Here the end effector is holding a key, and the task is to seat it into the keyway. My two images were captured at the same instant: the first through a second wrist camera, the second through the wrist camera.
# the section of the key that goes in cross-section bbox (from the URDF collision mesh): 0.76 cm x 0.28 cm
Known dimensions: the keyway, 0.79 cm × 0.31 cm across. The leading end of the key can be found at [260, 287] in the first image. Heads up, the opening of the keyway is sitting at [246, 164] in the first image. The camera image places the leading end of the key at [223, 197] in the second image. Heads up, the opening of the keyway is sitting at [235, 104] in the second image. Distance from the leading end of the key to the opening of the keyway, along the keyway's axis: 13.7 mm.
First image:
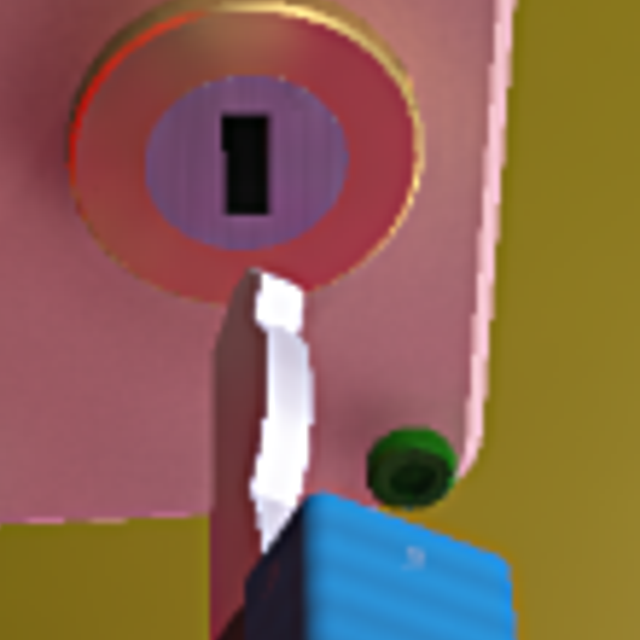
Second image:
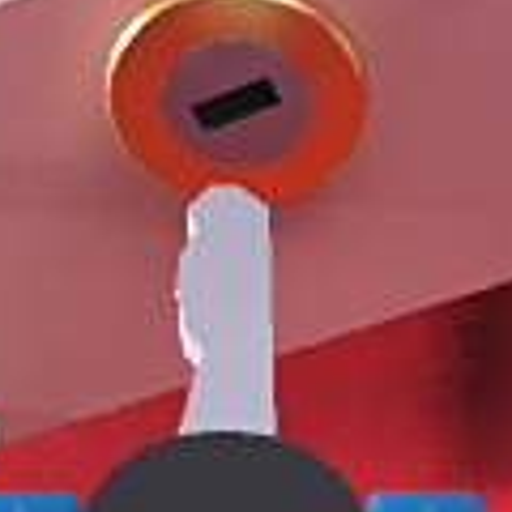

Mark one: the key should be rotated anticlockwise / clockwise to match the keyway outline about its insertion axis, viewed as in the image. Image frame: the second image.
anticlockwise
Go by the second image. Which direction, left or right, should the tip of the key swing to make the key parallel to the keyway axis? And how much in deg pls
Right, 5°
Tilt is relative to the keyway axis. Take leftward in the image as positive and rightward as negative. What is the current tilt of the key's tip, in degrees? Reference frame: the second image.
5°
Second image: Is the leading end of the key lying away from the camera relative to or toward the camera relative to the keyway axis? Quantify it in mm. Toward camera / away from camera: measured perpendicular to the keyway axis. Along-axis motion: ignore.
0 mm
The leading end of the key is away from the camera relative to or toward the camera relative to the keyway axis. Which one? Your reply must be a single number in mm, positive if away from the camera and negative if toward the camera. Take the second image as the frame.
0
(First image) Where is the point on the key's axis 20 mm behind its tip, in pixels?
[261, 511]
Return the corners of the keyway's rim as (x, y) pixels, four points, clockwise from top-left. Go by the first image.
[221, 113], [270, 111], [270, 214], [223, 215]
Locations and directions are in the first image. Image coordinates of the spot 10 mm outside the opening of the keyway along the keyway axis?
[256, 252]
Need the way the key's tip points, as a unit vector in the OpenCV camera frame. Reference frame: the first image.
[0.00, -0.75, 0.66]
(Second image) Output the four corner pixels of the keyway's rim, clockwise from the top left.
[188, 106], [267, 75], [283, 103], [204, 133]
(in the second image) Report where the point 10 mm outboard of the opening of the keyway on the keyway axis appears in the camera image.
[226, 172]
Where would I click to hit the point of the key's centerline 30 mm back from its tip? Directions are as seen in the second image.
[223, 455]
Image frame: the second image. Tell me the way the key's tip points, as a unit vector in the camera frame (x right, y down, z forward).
[0.00, -0.75, 0.66]
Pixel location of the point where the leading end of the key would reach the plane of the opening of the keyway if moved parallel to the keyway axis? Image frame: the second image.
[236, 104]
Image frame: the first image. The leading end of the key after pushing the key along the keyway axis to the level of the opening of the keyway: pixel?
[246, 165]
